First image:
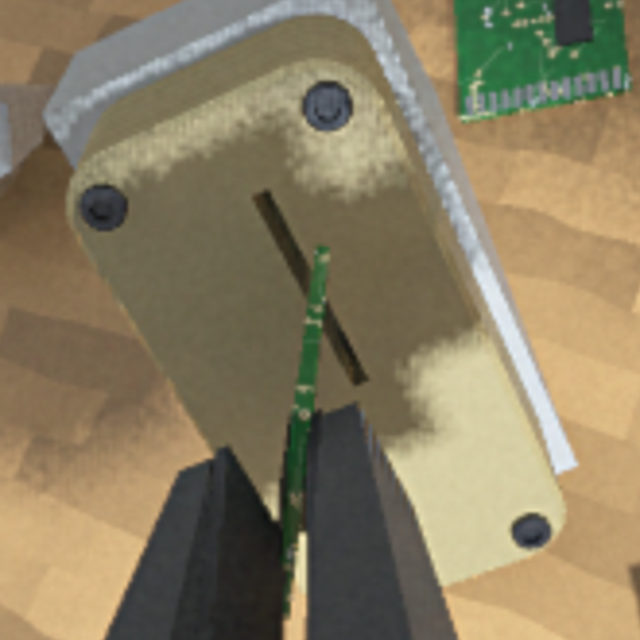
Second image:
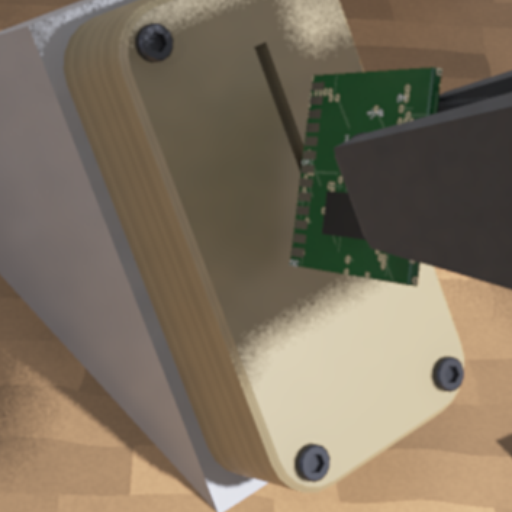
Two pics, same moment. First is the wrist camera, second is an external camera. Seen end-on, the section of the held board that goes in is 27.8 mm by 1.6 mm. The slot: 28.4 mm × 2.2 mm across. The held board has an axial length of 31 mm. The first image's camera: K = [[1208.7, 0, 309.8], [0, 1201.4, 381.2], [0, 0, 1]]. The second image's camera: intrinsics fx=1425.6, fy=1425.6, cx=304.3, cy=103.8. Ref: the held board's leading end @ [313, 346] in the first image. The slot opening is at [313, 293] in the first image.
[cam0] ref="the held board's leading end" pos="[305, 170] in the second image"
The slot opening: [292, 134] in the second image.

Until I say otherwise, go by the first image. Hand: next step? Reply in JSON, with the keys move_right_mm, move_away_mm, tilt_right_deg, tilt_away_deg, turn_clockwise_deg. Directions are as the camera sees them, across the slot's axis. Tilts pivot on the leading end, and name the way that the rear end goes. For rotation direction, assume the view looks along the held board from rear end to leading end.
{"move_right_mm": 0.0, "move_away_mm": -5.4, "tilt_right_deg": 4, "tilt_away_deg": -3, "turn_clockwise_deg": -30}
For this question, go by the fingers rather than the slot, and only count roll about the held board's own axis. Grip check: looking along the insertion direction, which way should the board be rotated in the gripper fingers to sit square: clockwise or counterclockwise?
Counterclockwise
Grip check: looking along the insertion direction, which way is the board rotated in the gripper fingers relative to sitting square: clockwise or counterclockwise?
Clockwise
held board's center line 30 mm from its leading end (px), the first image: [292, 515]
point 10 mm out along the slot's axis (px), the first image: [313, 334]
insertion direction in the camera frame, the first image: [0.00, -0.53, 0.85]
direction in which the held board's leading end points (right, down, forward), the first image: [0.07, -0.58, 0.81]
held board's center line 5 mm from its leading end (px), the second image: [322, 171]
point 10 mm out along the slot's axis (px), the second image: [331, 130]
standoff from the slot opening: 3.3 mm
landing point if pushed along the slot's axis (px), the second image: [292, 171]
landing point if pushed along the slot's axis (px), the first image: [313, 332]
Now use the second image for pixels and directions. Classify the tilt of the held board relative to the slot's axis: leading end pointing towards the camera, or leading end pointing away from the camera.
away
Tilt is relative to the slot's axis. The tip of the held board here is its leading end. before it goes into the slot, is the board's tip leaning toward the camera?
no
